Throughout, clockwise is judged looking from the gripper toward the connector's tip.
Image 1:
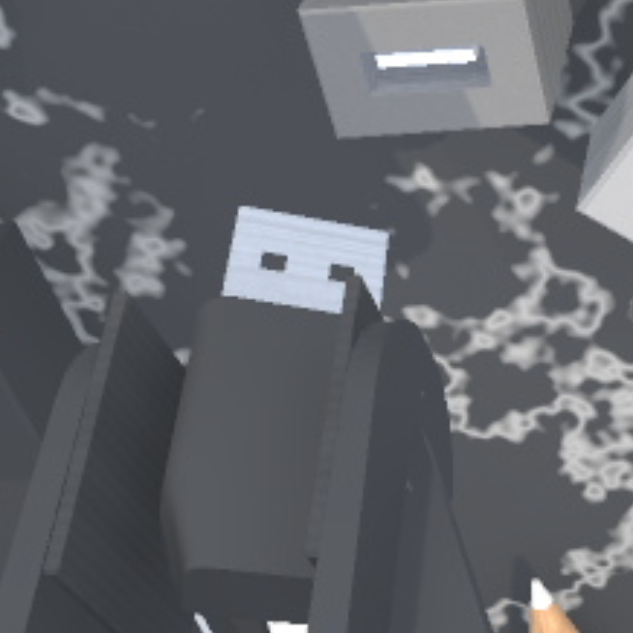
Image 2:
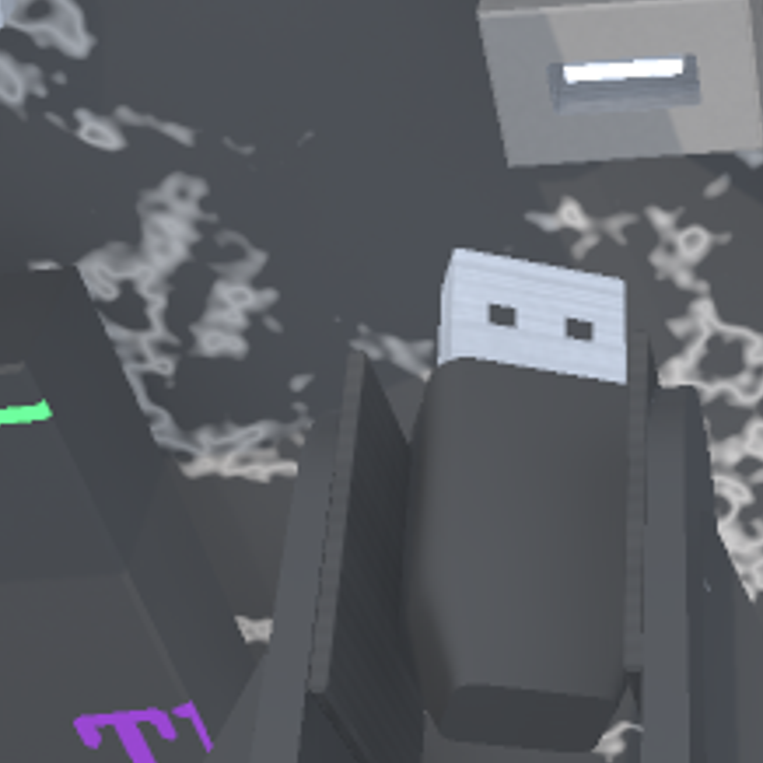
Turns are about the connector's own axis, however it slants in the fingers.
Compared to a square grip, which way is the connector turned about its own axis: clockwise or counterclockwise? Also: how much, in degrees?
25 deg clockwise
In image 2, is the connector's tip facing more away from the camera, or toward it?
away
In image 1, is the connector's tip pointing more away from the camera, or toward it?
away
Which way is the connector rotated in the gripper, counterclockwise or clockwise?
clockwise
